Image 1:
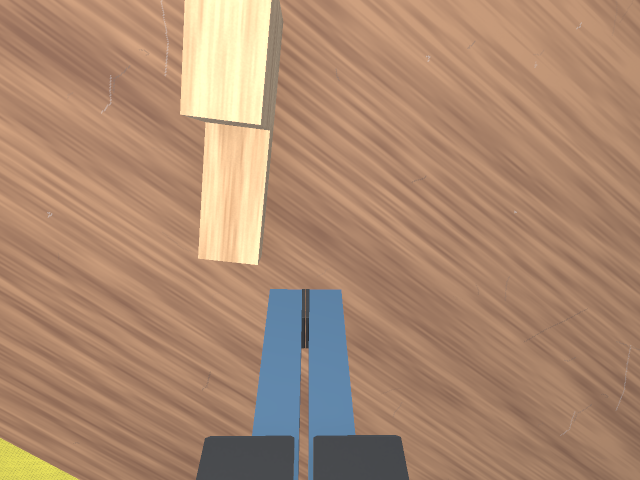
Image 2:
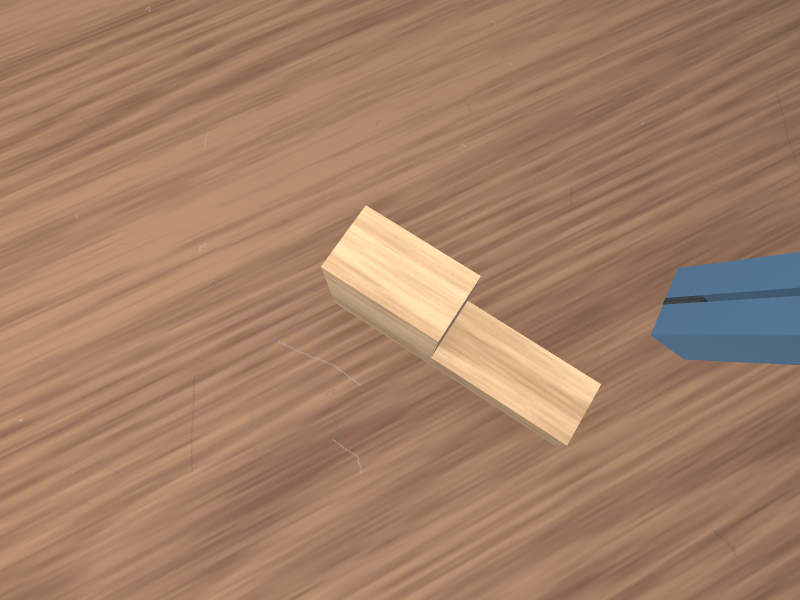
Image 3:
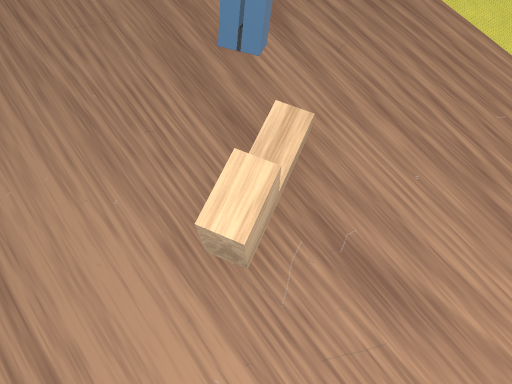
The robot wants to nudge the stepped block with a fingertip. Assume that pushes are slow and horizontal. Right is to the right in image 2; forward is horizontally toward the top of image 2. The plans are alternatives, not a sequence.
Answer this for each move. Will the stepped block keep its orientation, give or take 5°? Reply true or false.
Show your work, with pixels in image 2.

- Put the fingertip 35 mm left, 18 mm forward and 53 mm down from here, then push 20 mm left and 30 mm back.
Center of mass: (432, 315)
Path: (537, 301) to (496, 367)
Looking along the push, its line passes 35 mm left of the center of mass.
Pushing on the left turns it clockwise.
Answer: false

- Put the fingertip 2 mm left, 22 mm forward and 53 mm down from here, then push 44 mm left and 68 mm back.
Center of mass: (432, 315)
Path: (609, 293) to (519, 448)
Looking along the push, its line passes 60 mm left of the center of mass.
Pushing on the left turns it clockwise.
Answer: false

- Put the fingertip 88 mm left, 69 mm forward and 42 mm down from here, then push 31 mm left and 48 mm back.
Center of mass: (432, 315)
Path: (420, 187) to (349, 287)
Looking along the push, its line passes 37 mm right of the center of mass.
Pushing on the right turns it counterclockwise.
Answer: false

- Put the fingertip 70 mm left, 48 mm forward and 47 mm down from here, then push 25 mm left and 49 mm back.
Center of mass: (432, 315)
Path: (459, 233) to (404, 338)
Looking along the push, its line passes 7 mm right of the center of mass.
Pushing on the right turns it counterclockwise.
Answer: false

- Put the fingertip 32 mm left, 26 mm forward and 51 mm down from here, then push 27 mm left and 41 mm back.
Center of mass: (432, 315)
Path: (545, 282) to (489, 374)
Looking along the push, its line passes 34 mm left of the center of mass.
Pushing on the left turns it clockwise.
Answer: false
